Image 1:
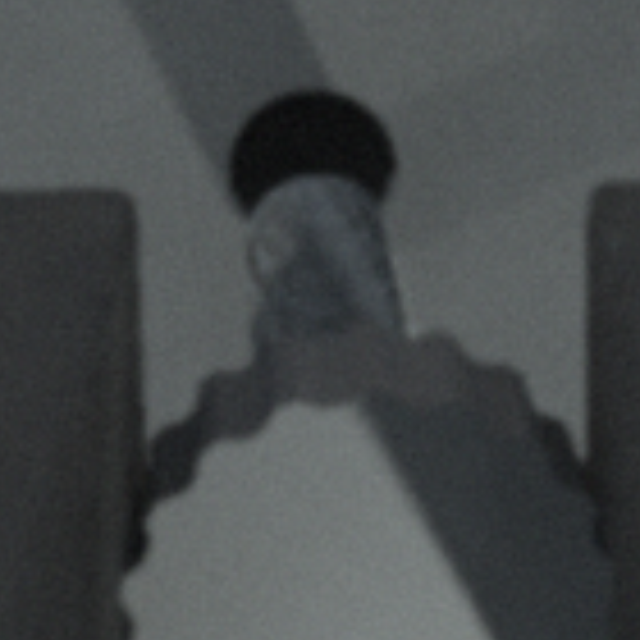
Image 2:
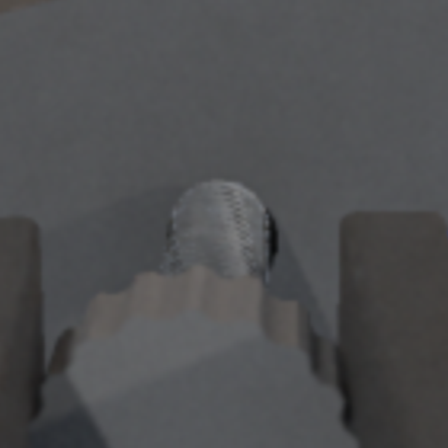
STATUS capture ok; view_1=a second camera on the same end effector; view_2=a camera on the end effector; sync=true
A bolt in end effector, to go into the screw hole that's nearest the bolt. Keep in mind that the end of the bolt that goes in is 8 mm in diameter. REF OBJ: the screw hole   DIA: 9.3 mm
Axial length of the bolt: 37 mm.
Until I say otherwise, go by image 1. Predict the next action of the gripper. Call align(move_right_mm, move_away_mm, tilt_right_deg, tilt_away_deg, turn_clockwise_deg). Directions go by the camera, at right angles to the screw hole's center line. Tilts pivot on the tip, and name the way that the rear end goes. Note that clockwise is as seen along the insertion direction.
align(0.3, -2.8, 0, 0, 0)
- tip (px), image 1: [317, 242]
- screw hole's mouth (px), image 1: [312, 169]
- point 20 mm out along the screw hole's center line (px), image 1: [335, 323]
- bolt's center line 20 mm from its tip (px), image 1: [342, 413]
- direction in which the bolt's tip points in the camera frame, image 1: [-0.07, -0.23, 0.97]
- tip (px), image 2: [219, 224]
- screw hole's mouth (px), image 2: [222, 241]
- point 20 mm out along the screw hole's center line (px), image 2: [210, 349]
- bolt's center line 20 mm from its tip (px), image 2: [206, 333]
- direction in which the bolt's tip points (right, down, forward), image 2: [0.06, -0.23, 0.97]
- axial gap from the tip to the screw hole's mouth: 3 mm
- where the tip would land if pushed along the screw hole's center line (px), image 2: [221, 209]
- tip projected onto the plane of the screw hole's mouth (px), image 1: [314, 217]
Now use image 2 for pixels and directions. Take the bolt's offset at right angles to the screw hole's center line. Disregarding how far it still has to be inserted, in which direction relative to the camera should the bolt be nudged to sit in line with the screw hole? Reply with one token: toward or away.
away
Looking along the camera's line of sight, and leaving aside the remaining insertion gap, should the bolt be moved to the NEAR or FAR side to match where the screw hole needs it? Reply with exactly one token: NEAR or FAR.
FAR
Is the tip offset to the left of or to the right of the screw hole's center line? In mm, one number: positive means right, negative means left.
0
